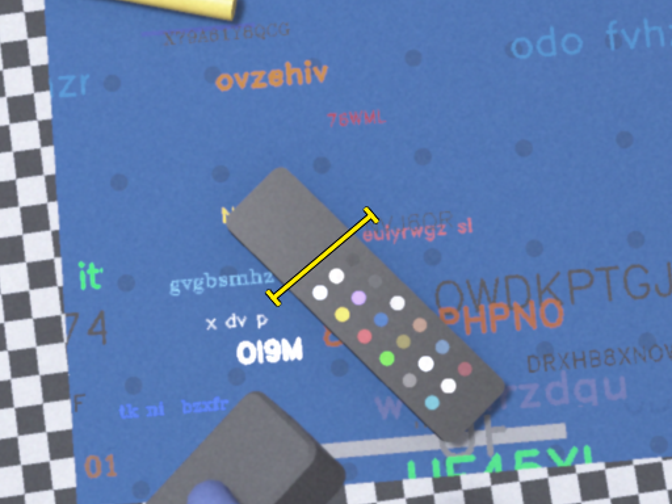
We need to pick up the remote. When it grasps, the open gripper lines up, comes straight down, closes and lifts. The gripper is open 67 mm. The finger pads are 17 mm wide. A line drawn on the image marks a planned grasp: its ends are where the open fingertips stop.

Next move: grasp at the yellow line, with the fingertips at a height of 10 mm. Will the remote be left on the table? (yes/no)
no
